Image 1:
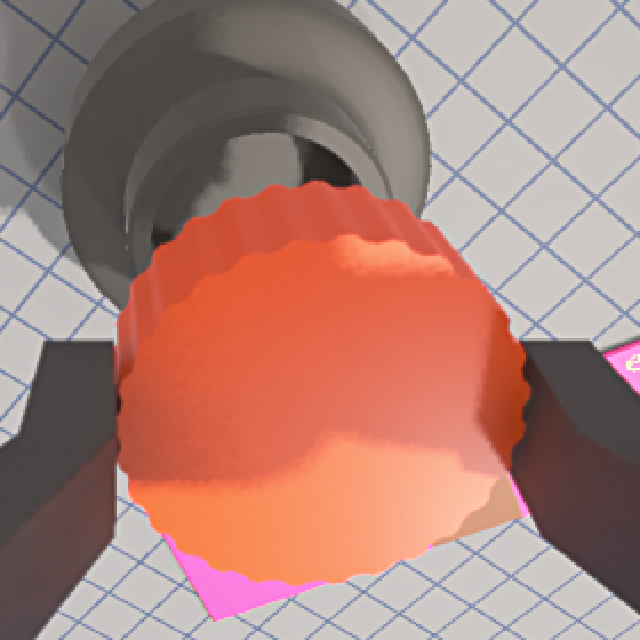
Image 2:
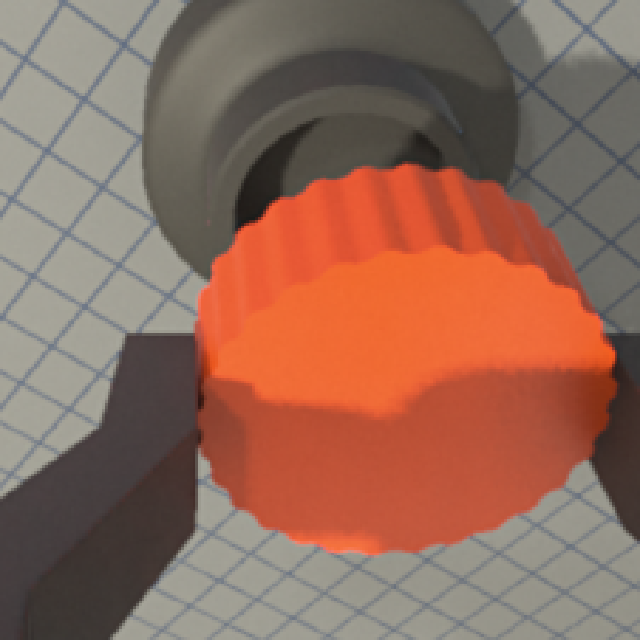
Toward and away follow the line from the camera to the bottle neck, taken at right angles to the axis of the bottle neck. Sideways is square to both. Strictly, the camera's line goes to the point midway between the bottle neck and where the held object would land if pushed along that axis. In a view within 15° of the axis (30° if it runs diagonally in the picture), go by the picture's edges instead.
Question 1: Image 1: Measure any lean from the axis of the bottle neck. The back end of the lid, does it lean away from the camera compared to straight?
No

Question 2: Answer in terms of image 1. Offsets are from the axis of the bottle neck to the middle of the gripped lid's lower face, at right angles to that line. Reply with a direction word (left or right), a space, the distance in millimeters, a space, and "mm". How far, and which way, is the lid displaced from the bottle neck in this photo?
left 0.6 mm

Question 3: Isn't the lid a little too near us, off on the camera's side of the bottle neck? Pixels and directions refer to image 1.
No
